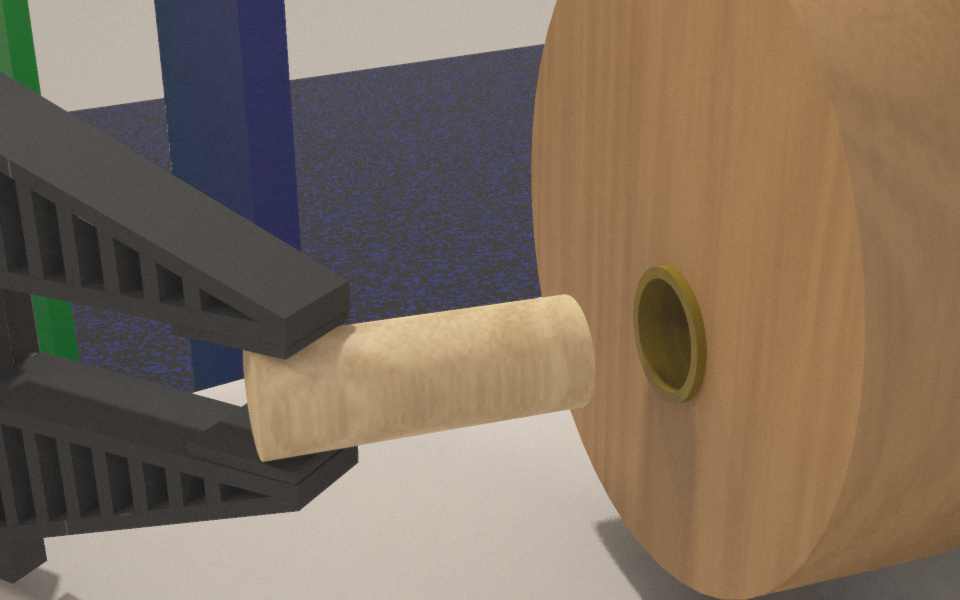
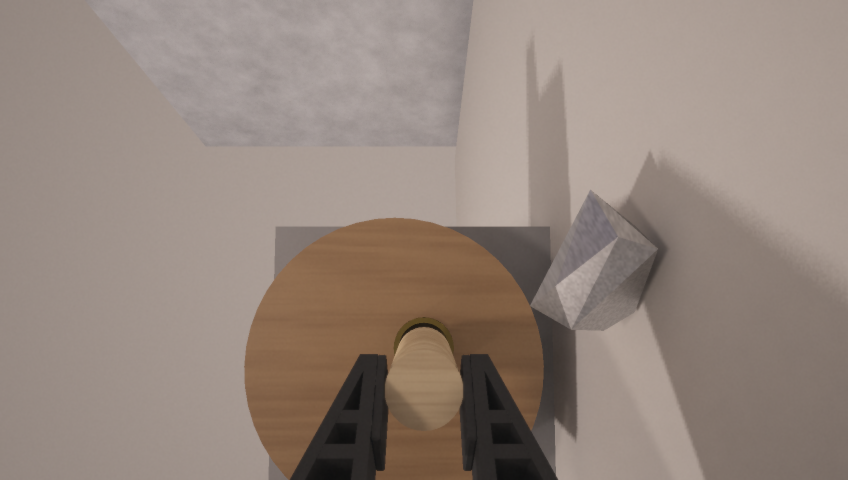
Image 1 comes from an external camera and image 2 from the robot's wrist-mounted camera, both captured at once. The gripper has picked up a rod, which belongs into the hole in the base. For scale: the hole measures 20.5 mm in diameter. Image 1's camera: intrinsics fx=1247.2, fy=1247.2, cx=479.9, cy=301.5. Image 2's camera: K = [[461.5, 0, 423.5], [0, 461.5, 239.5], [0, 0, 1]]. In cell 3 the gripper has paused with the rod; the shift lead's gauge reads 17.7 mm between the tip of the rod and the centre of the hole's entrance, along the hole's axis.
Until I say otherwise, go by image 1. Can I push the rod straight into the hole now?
Yes. It's lined up and straight, so guide it straight in.
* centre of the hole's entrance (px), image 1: (663, 335)
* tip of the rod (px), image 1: (572, 350)
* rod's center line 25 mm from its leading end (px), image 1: (434, 372)
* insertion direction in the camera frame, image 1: [0.94, -0.13, 0.30]
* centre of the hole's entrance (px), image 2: (423, 348)
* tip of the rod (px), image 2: (423, 354)
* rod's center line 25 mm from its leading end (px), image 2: (423, 367)
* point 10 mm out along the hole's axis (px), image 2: (423, 351)
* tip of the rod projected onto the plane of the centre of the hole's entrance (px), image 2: (424, 347)
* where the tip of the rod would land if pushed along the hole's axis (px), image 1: (664, 336)
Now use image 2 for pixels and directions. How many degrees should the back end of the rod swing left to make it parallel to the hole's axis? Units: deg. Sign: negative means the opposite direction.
0
